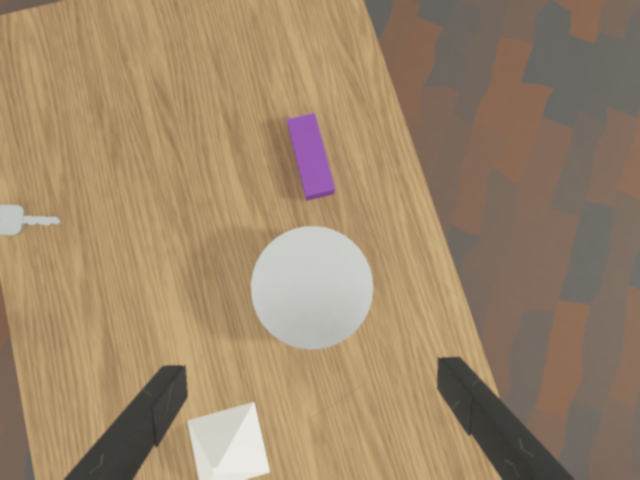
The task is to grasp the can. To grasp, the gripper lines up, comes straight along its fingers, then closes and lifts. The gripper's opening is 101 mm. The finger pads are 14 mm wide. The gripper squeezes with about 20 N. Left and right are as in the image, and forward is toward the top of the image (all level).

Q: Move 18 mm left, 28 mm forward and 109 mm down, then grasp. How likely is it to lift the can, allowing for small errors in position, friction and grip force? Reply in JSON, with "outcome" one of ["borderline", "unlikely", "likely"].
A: {"outcome": "unlikely"}

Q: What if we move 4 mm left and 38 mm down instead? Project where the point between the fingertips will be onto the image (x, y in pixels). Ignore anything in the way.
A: (304, 357)

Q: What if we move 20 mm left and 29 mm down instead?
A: (272, 361)
